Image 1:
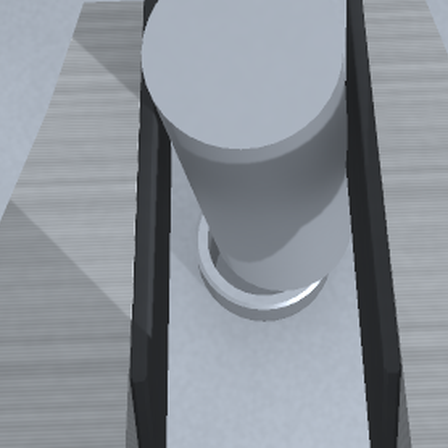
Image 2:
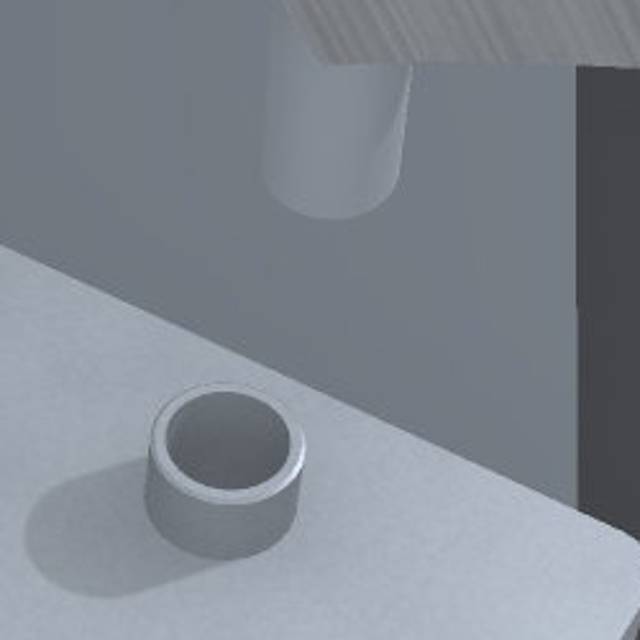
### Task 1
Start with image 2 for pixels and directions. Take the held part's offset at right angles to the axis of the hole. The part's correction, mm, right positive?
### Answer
-5.6 mm

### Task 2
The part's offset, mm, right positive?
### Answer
5.6 mm

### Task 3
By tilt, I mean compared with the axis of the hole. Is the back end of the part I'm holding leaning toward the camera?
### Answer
Yes.

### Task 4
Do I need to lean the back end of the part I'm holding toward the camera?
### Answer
No.

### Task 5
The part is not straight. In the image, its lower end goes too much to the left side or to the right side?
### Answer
right
